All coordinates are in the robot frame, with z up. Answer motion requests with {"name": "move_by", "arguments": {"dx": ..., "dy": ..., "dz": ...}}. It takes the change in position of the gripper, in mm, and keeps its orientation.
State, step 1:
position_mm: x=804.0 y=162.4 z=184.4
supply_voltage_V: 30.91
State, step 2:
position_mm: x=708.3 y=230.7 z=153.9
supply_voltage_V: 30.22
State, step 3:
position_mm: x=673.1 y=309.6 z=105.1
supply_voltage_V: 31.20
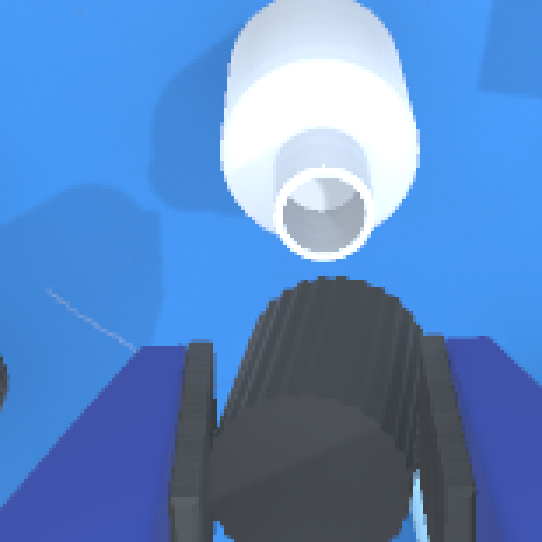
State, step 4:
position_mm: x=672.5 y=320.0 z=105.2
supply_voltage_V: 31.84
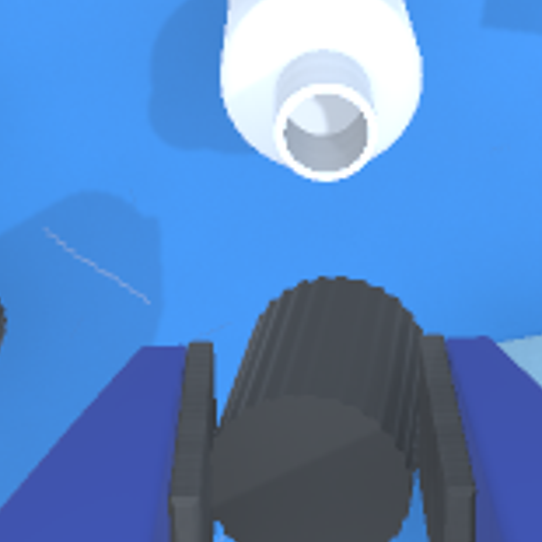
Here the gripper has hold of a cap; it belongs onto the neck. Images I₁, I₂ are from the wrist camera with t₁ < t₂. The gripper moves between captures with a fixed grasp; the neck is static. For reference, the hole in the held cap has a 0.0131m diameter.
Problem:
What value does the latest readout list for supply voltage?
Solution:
31.84 V
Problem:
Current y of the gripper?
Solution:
320.0
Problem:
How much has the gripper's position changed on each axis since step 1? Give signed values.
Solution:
x=-131.5 y=157.6 z=-79.2
